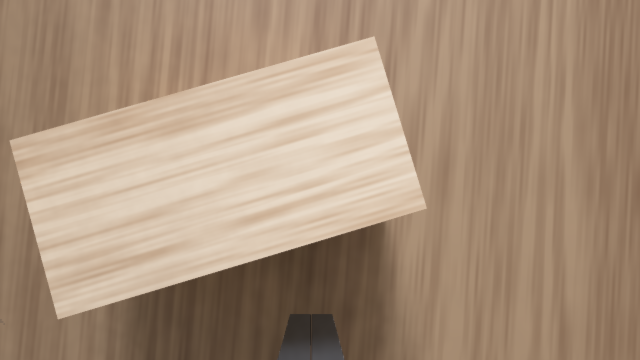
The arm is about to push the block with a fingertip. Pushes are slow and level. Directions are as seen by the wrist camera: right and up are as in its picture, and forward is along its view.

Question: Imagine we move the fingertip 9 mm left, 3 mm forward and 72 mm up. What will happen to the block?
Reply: It slides, and turns counterclockwise by about 40° (seen from above).

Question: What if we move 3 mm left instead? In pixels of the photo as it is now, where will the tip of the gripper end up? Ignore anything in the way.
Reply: [300, 333]

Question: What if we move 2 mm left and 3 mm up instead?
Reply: [305, 325]

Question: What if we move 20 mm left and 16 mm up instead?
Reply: [245, 282]
